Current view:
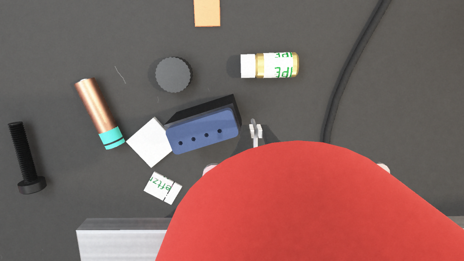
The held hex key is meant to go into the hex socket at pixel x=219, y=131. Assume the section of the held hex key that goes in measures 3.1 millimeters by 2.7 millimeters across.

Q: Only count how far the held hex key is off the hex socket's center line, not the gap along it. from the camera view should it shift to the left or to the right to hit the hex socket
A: to the left

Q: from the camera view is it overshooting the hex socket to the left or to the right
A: to the right

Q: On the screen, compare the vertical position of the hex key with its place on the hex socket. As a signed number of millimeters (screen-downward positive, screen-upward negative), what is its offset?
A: -9 mm
